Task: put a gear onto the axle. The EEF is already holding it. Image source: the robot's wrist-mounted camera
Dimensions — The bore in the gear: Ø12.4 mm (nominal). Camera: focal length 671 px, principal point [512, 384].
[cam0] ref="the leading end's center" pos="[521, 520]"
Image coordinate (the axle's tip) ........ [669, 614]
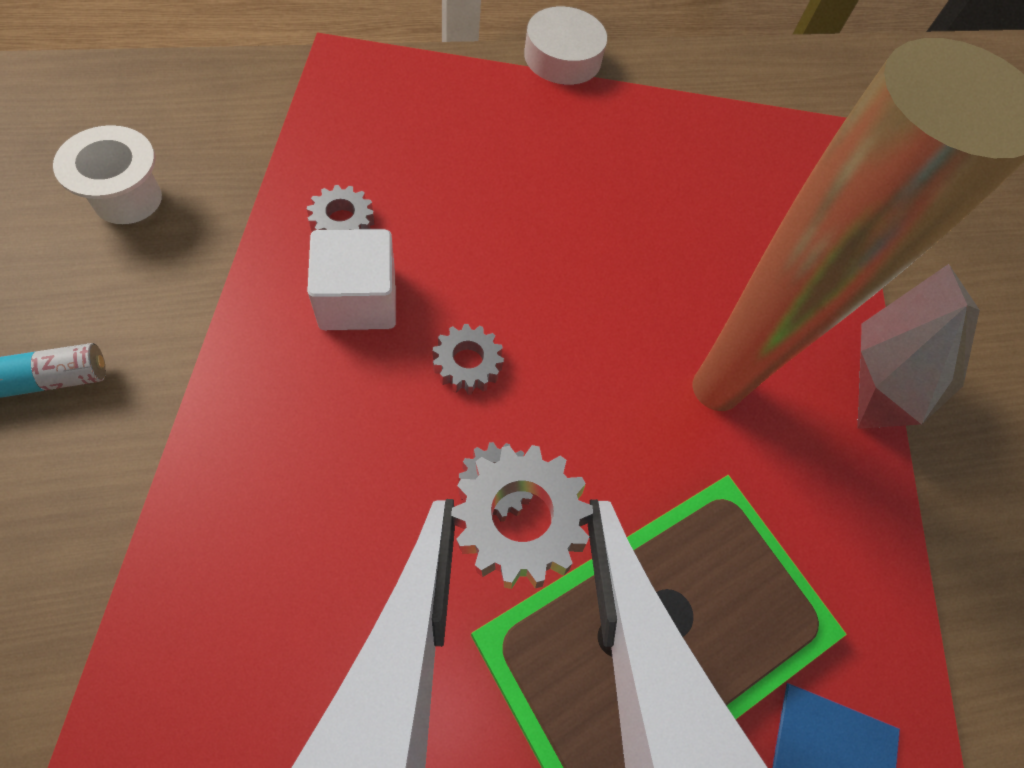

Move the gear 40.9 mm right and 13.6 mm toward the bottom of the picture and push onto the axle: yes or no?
No. Tilt the gear's tail end 5.3° right, pivoting on its leading end. Then make that move, and push it straight on.
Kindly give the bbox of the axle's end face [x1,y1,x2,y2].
[646, 589, 693, 639]
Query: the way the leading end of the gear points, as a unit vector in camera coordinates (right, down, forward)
[-0.01, 0.44, 0.90]
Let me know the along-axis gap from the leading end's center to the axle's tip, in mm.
34.3
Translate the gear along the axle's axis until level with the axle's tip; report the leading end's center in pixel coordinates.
[506, 555]
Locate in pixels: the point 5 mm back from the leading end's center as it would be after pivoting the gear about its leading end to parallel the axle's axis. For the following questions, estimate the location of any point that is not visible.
[524, 513]
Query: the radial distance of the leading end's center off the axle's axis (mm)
43.1
